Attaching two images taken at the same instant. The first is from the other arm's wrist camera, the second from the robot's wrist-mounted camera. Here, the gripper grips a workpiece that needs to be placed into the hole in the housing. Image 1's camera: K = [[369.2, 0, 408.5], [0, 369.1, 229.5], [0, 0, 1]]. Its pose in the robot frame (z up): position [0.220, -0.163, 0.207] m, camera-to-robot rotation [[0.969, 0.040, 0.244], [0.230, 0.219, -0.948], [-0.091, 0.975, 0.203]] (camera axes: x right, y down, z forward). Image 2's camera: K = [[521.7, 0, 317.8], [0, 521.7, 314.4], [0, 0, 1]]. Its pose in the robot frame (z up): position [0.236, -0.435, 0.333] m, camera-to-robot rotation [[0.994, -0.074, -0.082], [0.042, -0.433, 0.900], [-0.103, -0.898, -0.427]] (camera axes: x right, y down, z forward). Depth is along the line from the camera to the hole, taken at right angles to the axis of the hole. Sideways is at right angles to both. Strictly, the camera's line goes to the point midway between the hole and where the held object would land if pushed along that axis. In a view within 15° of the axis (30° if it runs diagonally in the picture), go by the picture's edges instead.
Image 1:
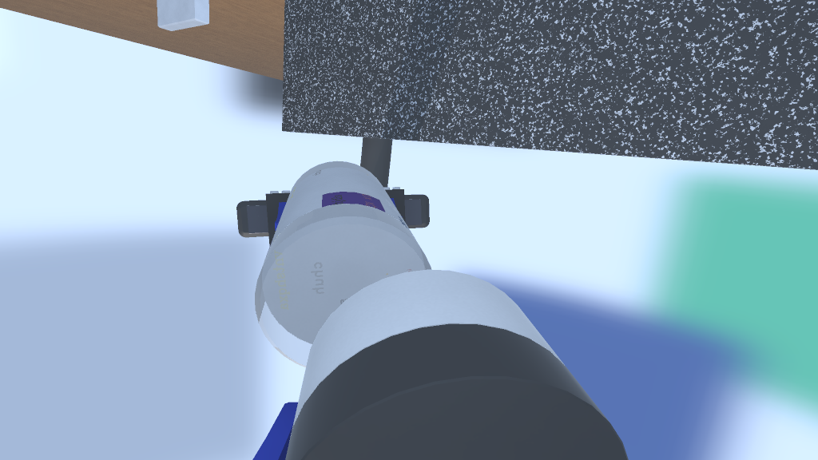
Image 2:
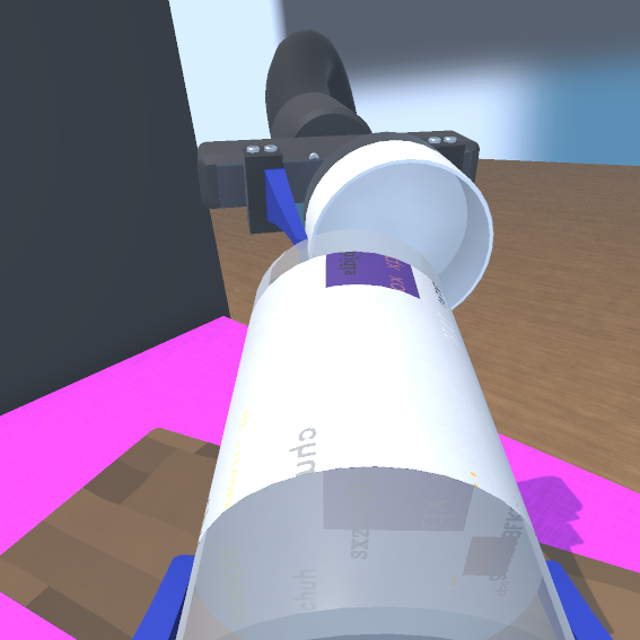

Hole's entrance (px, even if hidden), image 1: (424, 375)
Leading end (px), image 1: (349, 303)
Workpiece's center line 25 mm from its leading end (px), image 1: (346, 271)
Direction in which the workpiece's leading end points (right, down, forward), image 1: [0.21, 0.33, -0.92]
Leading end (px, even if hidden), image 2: (349, 315)
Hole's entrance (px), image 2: (401, 252)
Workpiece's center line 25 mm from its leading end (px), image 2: (352, 362)
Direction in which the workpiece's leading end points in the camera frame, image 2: [0.02, -0.54, 0.84]
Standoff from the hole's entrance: 26.4 mm
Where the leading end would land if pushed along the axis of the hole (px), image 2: (340, 278)
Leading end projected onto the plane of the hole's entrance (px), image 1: (346, 351)
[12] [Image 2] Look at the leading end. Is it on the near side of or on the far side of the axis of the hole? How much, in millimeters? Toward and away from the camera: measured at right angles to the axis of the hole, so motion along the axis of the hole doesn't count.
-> Far side, 1.3 mm
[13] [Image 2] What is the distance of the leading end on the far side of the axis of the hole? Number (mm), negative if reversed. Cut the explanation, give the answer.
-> +1.3
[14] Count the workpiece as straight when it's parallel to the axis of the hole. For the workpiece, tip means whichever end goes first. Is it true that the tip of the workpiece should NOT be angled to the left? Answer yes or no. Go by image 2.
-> no
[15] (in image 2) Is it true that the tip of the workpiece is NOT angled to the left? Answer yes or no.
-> yes
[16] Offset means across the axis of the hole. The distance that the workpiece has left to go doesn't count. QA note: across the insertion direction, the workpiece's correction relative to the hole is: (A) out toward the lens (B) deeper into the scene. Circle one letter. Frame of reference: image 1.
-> B
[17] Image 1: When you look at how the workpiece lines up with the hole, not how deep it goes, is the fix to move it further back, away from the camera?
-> Yes
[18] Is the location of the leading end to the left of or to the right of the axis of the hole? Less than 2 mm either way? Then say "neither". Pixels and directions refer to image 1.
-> Left
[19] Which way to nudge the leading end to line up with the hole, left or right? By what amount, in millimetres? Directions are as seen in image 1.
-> Right, 21.4 mm
